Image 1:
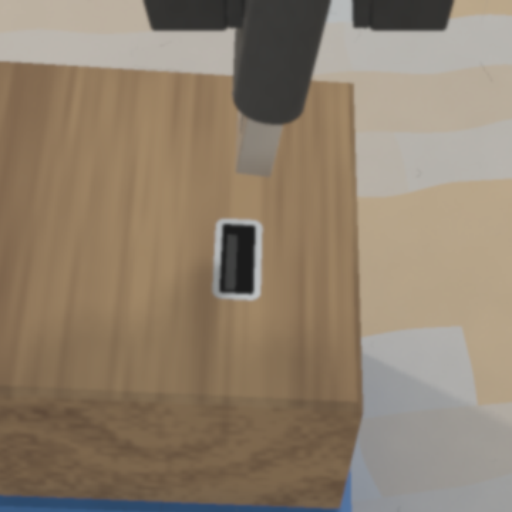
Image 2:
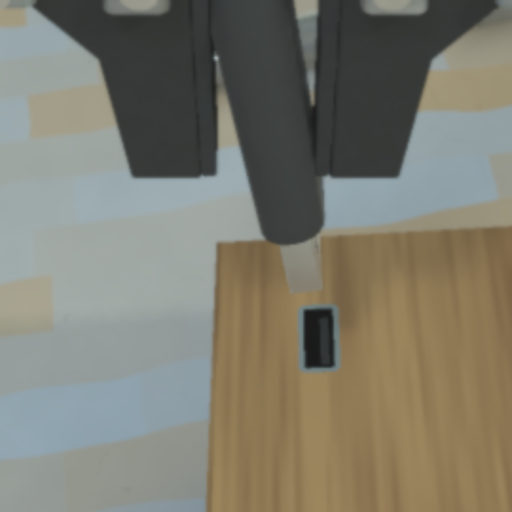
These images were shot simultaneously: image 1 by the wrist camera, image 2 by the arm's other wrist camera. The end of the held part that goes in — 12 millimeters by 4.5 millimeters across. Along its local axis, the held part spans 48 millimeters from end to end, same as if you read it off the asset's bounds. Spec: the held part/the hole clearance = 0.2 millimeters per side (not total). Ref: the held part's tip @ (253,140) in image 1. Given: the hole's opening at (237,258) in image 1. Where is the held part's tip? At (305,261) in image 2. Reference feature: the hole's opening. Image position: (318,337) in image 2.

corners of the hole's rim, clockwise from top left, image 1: (222,223), (256,225), (254,295), (218,293)
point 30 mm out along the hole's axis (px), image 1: (247,104)
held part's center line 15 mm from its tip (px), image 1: (272,53)
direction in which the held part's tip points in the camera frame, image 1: [-0.18, 0.55, 0.81]
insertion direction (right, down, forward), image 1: [-0.08, 0.56, 0.82]
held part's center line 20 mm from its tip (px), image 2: (282,152)
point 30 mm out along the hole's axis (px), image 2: (309,195)
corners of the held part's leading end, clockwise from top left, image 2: (289,233), (320,229), (322,291), (290,295)
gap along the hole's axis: 20 mm
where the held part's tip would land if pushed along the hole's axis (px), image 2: (312,353)
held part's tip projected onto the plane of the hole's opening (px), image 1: (246,241)
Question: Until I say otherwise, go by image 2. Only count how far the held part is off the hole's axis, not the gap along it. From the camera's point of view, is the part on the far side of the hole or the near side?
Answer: The near side
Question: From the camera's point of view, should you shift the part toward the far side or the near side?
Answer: The far side
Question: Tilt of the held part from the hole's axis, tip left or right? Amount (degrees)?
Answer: 6° right
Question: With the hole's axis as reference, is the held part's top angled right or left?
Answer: left
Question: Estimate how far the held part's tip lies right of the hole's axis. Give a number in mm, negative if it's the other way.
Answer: -1
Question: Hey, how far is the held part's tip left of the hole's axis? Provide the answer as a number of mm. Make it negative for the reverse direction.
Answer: 1
